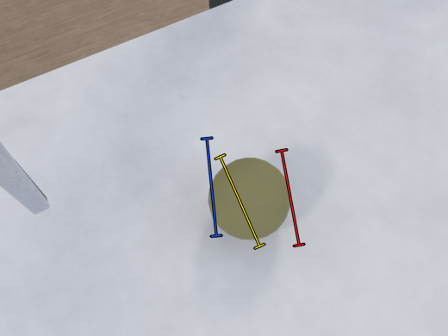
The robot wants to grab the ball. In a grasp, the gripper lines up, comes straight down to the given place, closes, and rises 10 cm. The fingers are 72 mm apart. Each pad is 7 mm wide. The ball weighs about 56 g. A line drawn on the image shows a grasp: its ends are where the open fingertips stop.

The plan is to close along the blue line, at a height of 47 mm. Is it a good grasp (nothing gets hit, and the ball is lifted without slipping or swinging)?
No.
